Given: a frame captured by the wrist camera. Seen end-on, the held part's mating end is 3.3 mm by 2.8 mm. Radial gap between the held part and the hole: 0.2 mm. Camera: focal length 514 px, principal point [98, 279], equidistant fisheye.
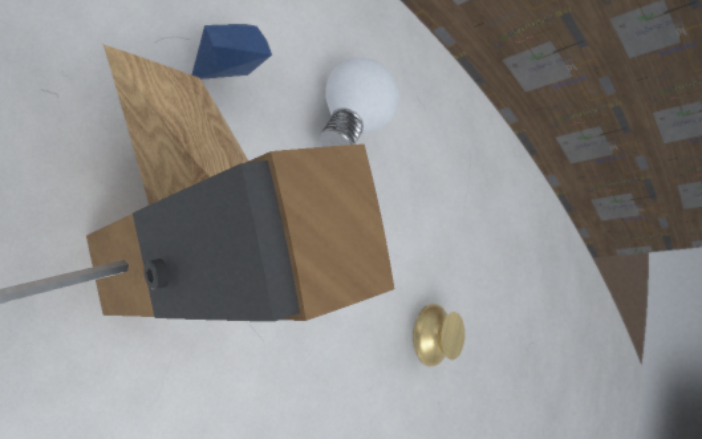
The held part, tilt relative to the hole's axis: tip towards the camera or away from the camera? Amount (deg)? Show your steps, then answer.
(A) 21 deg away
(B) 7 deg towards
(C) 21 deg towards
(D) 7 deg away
If it were straight, the held part would be seen about 68° from end-on
It's seen about 47° from end-on
Its back end leans 68 - 47 = 21° towards the camera, so its tip points away from the camera
So: A

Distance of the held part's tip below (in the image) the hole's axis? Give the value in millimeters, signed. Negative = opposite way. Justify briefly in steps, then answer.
Tip at [124, 266], hole at [149, 275]
Gap along the axis ≈ 4.4 mm
Pushed straight in, it lands at [140, 262]
Its miss has a component of 14.7 px up in the image
Scale that way ≈ 4.13 px/mm
Offset = 14.7 / 4.13 = 3.6 mm
So: -3.6

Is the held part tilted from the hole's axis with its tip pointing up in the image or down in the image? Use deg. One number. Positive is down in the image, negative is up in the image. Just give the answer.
-2

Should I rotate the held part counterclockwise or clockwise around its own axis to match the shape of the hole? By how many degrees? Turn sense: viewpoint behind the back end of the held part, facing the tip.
Hard to tell from this view: probably between 2 deg counterclockwise and 49 deg counterclockwise. I'd look again from closer, or from another side.

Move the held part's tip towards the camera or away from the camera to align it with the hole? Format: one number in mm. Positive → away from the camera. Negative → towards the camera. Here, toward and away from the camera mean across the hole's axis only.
-3.5

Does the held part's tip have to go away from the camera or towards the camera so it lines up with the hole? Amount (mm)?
towards, 3.5 mm
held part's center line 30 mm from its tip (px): [21, 291]
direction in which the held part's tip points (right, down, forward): [0.75, -0.19, 0.64]
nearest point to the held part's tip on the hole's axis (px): [133, 279]
